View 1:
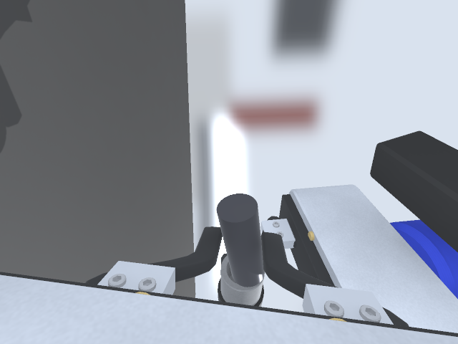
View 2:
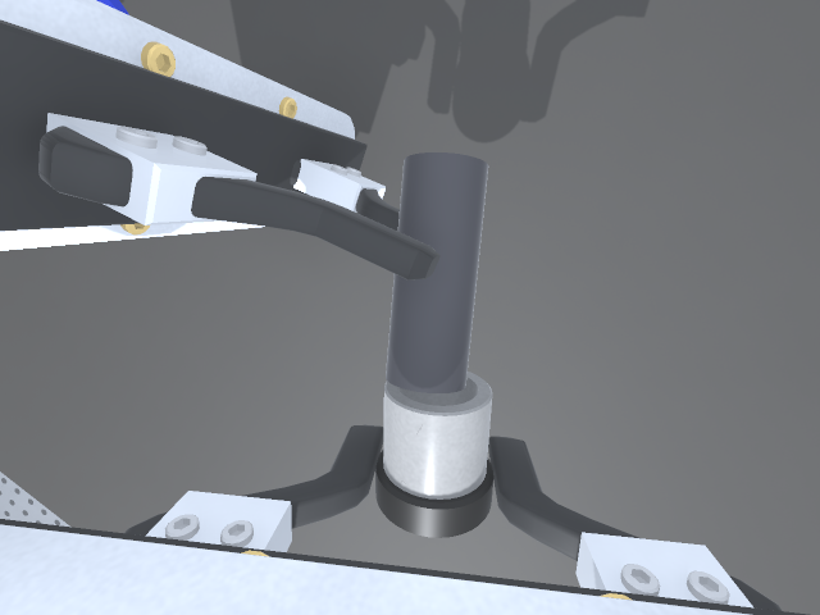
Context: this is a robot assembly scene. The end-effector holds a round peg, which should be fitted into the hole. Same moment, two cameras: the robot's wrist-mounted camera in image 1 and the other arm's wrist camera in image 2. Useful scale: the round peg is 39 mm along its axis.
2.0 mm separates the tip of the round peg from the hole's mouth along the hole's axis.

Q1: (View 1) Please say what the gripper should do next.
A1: Tilt the round peg's back end 9.6 degrees right, pivoting on its tip. Shift the round peg 2.5 mm left and 1.7 mm away from the camera. Then guide it straight in.
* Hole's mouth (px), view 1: [242, 268]
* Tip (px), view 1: [247, 270]
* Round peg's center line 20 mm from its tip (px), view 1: [242, 241]
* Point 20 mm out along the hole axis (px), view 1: [245, 241]
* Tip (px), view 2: [425, 380]
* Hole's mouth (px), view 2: [438, 386]
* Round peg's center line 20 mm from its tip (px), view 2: [435, 271]
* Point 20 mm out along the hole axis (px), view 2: [442, 282]
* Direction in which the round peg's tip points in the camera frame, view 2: [-0.09, 0.99, 0.09]
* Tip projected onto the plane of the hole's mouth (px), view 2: [425, 389]
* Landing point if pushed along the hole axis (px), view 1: [247, 273]
